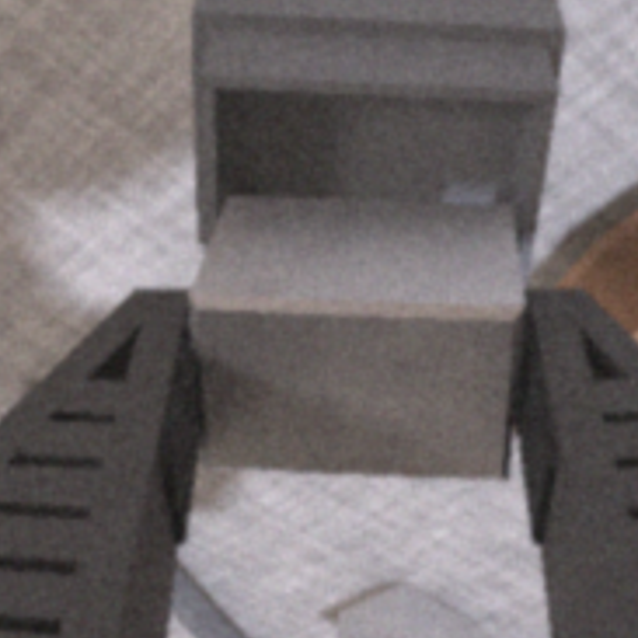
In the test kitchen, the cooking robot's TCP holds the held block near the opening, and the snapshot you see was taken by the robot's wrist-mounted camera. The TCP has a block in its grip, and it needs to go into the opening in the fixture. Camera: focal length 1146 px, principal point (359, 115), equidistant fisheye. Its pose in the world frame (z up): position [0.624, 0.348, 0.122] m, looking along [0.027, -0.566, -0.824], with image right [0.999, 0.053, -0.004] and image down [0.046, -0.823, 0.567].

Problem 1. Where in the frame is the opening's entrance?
(373, 193)
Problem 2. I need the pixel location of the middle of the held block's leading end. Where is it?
(368, 278)
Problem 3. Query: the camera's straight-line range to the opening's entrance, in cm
11.3 cm
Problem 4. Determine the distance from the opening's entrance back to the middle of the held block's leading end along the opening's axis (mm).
8.2
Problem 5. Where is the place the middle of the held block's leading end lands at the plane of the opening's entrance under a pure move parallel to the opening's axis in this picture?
(368, 227)
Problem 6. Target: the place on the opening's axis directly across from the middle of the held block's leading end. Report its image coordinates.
(374, 242)
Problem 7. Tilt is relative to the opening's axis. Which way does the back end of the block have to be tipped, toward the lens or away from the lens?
Away from the lens
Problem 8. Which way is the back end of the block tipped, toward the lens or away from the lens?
Toward the lens
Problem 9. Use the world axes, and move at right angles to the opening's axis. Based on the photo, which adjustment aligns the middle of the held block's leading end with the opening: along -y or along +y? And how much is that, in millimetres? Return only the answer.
4.2 mm +y
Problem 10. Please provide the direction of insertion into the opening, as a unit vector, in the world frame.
[0.00, -0.07, -1.00]
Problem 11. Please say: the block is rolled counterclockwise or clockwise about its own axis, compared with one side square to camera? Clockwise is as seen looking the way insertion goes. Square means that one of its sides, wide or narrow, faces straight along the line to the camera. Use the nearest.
counterclockwise
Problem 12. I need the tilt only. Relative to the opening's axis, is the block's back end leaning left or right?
left
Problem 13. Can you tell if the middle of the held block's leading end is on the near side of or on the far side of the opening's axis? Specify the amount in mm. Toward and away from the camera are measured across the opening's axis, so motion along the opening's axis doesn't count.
4.2 mm to the far side
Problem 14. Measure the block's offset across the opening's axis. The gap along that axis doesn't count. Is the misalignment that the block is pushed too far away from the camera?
Yes
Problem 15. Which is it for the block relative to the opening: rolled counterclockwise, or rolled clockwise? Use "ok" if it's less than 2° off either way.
counterclockwise
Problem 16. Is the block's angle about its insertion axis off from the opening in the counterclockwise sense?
Yes.
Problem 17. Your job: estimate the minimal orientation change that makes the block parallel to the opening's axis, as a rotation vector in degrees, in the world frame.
[10, 4, 0]
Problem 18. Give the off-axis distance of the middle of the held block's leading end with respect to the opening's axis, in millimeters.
4.2
